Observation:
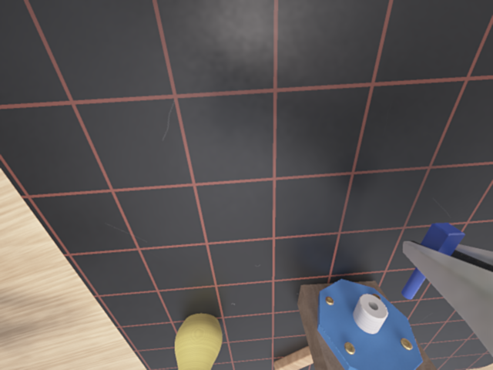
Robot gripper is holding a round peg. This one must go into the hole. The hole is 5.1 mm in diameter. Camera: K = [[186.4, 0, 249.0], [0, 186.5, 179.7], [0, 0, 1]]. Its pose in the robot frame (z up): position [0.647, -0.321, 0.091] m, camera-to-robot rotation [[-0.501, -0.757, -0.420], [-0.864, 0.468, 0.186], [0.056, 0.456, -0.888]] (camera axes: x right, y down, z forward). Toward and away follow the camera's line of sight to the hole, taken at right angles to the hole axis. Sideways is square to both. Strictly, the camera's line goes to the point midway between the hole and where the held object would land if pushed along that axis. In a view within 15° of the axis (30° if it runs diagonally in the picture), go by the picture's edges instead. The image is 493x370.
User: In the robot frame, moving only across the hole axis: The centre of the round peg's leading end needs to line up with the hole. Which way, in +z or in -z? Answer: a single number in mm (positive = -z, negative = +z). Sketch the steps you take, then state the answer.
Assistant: Move right ≈ -9.6 mm, along [-0.29, -0.50, 0.82]
Move away from the camera ≈ -5.5 mm, along [-0.41, -0.71, -0.58]
z: -9.6 × 0.82 + -5.5 × -0.58 = -4.7 mm
Final answer: 4.7
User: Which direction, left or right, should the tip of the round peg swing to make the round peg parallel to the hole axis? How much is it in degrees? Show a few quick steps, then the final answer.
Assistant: Tip at (406, 295)
30 mm back along its center line: (430, 256)
If it were straight, that would be at (431, 256)
The difference has a component of 0.1 px left
At about 3.12 px/mm, that's 0.1 / 3.12 = 0.0 mm
Its tail end leans asin(0.0 / 30) = 0° that way
Final answer: 0°
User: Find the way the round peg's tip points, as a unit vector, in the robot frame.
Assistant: [-0.87, 0.50, 0.00]
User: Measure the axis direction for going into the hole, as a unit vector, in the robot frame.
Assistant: [-0.87, 0.50, 0.00]
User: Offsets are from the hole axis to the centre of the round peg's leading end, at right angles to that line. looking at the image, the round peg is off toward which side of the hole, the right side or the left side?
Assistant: the right side
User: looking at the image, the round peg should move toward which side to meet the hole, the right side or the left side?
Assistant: the left side
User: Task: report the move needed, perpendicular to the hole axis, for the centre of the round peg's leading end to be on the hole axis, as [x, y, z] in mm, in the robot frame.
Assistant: [5.0, 8.7, -4.6]
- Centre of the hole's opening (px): (373, 305)
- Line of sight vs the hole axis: 40°
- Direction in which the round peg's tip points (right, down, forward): [0.00, 0.89, 0.46]
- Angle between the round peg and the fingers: 69°
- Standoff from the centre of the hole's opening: 16.9 mm
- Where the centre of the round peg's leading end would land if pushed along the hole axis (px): (395, 313)
